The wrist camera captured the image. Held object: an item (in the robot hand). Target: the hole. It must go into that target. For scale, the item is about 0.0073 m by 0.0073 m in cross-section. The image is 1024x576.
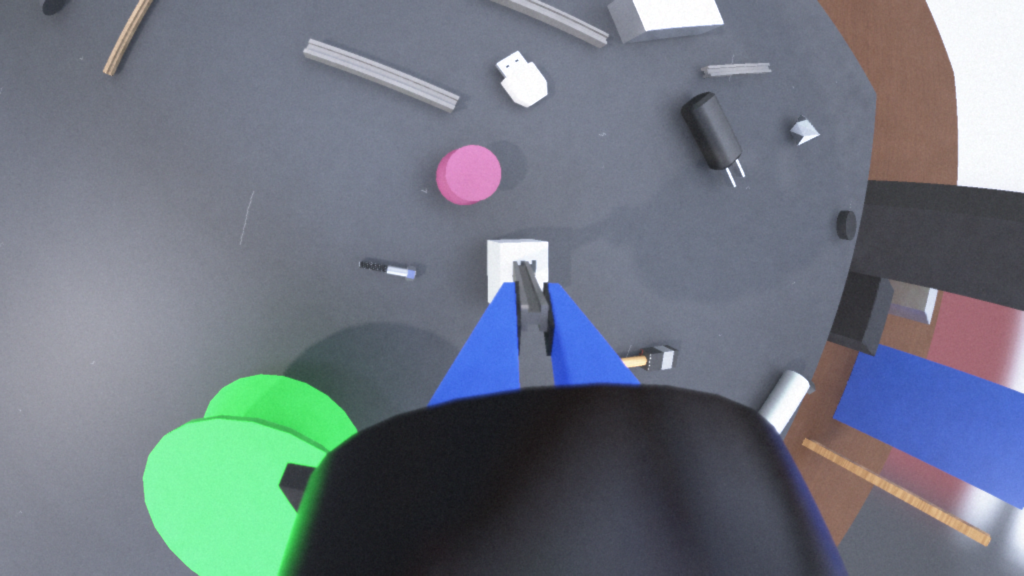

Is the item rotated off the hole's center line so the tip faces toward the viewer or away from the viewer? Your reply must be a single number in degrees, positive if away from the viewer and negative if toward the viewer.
+15.6

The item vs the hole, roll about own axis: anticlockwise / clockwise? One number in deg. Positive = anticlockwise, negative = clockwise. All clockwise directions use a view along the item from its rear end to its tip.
-1.8

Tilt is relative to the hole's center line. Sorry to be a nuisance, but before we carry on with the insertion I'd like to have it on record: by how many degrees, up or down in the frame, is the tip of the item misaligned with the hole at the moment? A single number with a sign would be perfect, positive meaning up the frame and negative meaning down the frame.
+7.8°

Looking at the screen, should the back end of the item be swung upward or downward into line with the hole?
upward

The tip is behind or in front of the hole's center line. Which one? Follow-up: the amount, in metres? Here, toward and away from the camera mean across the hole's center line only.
0.004 m in front

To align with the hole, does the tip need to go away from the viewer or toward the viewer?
away

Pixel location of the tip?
[520, 268]

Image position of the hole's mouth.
[528, 268]

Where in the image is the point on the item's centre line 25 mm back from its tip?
[523, 279]

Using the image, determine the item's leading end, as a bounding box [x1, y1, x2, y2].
[512, 260, 528, 276]

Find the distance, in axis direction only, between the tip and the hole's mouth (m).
0.001

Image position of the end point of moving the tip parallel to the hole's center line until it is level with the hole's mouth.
[519, 268]

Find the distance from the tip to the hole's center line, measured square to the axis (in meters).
0.004
